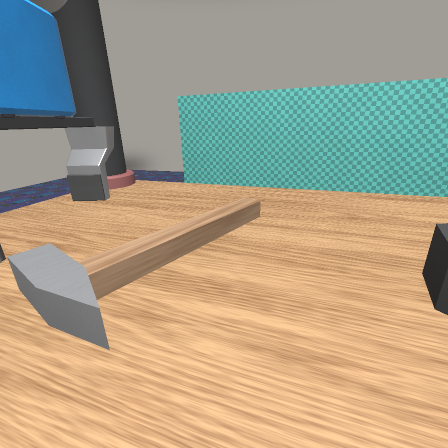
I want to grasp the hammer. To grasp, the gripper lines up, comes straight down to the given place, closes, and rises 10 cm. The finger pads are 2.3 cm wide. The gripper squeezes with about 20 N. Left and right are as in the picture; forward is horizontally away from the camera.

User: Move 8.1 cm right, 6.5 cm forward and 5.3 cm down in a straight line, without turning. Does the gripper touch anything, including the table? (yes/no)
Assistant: yes
